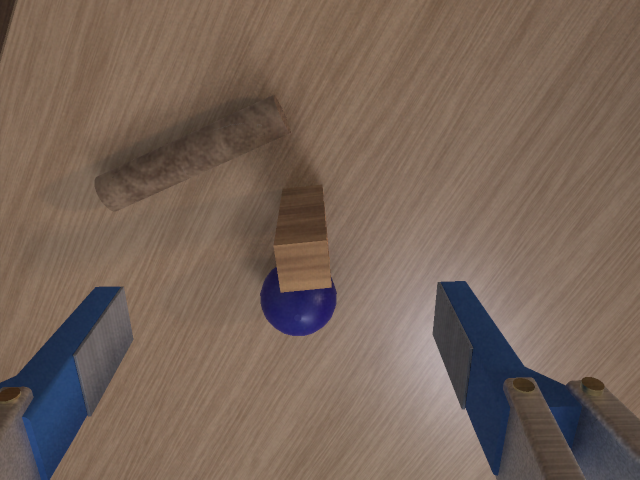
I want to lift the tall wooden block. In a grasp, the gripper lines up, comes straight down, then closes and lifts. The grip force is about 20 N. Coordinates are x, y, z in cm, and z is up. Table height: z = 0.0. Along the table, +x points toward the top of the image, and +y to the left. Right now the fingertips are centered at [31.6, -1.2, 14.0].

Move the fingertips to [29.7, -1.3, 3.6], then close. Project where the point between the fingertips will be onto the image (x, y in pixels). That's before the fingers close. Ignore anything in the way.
[296, 238]

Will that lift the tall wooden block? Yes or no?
Yes

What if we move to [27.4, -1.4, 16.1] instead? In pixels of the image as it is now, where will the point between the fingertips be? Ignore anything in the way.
[292, 461]

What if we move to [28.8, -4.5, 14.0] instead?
[382, 381]
